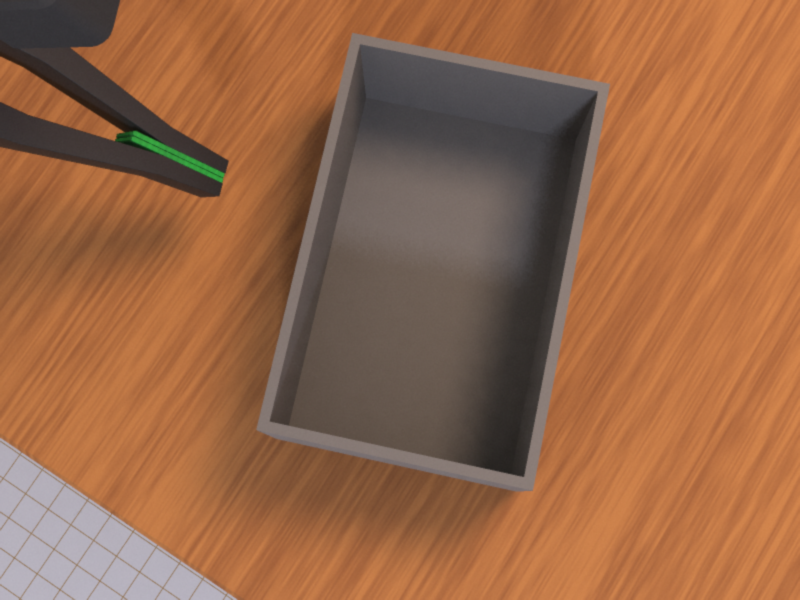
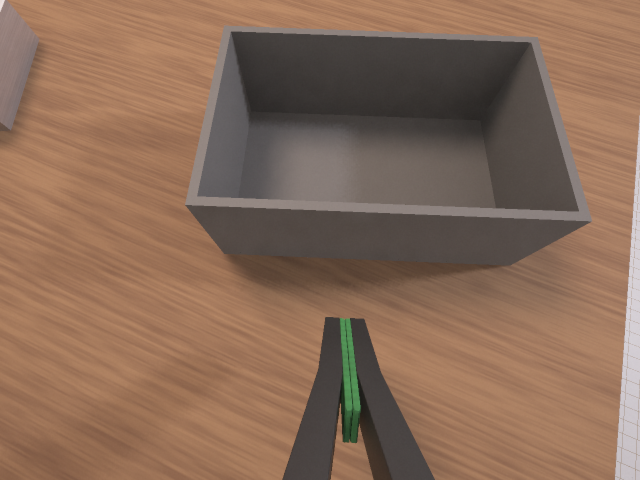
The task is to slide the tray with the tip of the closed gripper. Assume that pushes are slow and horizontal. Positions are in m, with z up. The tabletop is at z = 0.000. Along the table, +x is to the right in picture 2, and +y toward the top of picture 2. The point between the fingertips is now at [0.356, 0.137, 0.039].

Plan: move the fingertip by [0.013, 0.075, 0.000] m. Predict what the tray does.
It slides along with almost no turn.

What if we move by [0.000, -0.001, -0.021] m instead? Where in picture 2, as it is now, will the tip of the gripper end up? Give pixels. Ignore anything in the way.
[340, 338]

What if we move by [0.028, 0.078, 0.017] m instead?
[405, 142]
